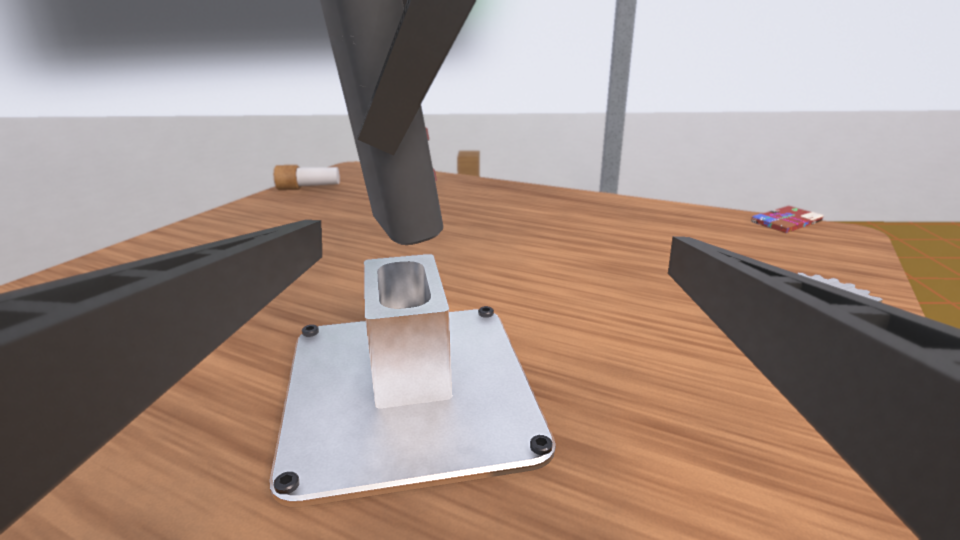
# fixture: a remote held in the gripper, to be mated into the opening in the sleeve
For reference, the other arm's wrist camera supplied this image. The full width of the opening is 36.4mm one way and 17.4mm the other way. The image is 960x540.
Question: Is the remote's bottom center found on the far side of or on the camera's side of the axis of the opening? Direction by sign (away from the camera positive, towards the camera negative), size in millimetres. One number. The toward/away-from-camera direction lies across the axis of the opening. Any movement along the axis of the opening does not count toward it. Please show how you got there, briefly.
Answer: Bottom at (407,223), opening at (402,283)
Gap along the axis ≈ 25.4 mm
Pushed straight in, it lands at (412,294)
Its miss has a component of 12.1 px towards the camera
Scale that way ≈ 1.34 px/mm
Offset = 12.1 / 1.34 = 9.0 mm
Final answer: -9.0
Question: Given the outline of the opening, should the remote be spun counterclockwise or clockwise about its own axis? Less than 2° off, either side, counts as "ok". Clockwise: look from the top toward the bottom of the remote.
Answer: Clockwise
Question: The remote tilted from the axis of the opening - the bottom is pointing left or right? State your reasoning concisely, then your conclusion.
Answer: Bottom at (407,223)
50 mm back along its center line: (371,58)
If it were straight, that would be at (395,55)
The difference has a component of 23.9 px left
At about 3.66 px/mm, that's 23.9 / 3.66 = 6.5 mm
Its top leans asin(6.5 / 50) = 7° that way, so its bottom points right
Final answer: Right
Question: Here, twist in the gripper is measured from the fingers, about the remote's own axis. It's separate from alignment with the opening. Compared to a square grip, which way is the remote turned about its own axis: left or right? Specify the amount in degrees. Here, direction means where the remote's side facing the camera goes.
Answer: Right, 12°
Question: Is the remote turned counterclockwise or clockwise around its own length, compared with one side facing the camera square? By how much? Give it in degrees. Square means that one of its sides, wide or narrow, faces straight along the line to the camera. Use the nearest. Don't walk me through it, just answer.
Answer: Counterclockwise, 12°
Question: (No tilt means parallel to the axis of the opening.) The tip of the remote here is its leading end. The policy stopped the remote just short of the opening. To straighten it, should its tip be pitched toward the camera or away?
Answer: Its tip should be pitched toward the camera.
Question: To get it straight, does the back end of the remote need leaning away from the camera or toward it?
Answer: Away from the camera
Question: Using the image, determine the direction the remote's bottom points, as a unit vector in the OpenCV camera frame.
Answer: [0.14, 0.87, 0.47]
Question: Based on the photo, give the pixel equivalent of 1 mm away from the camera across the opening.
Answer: 1.3
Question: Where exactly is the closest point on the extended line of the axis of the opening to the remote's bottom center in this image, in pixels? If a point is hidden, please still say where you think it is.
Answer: (397,214)
